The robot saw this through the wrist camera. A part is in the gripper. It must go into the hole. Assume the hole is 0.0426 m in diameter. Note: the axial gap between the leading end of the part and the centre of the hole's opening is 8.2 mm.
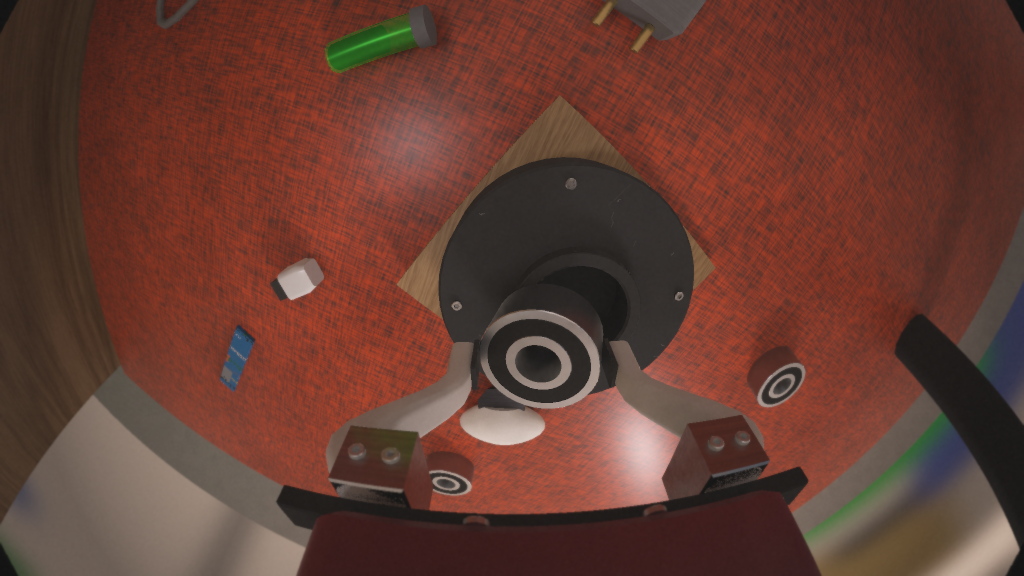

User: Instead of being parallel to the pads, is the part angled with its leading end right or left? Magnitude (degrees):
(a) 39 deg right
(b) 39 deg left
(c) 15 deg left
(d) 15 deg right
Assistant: d

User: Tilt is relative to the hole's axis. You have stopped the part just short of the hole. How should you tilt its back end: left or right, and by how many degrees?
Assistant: Right, 15°

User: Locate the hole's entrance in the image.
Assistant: (577, 316)

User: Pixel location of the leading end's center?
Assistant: (547, 333)

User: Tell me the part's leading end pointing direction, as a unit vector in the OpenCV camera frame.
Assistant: [0.26, -0.43, 0.87]

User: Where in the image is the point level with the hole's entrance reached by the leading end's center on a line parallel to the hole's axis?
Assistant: (546, 322)

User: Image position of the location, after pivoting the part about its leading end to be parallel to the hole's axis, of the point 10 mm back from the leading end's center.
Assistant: (550, 348)
